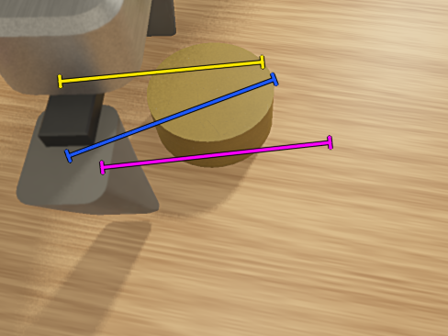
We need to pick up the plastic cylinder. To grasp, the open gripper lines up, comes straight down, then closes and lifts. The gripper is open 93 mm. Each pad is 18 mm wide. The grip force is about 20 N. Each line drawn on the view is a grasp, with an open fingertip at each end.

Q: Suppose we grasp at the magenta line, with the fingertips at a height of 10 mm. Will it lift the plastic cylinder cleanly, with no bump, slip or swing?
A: No
